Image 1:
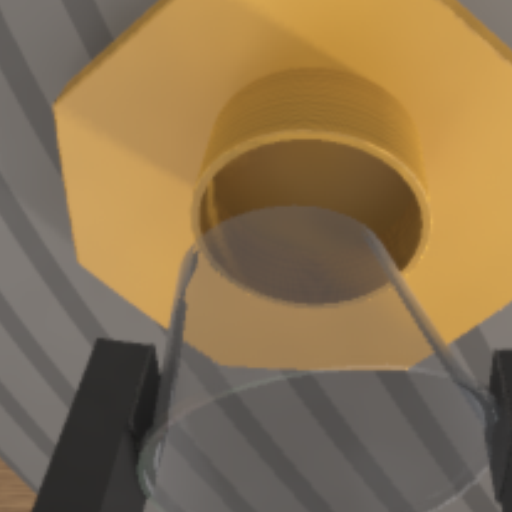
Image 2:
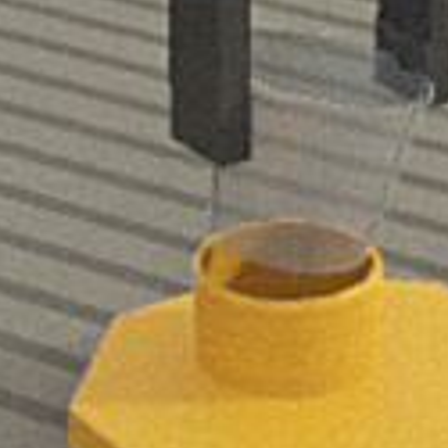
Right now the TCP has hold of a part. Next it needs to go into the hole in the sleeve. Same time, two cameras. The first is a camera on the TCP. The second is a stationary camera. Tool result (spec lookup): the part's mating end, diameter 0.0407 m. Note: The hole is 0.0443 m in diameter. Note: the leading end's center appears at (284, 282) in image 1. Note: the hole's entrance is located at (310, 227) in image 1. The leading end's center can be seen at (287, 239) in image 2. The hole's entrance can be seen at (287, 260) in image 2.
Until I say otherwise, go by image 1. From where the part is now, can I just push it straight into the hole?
Not yet. Swing the part's tail end 11° to the left, pivoting on its leading end. Move the part 0.0040 m to the right and 0.0069 m toward the viewer. Then slide it straight in.

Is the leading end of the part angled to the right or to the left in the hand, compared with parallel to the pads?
left
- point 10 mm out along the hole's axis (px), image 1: (307, 258)
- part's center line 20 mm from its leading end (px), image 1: (299, 355)
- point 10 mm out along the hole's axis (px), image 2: (287, 225)
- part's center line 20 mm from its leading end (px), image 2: (302, 165)
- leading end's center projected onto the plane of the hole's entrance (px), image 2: (287, 274)
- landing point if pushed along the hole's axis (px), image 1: (287, 251)
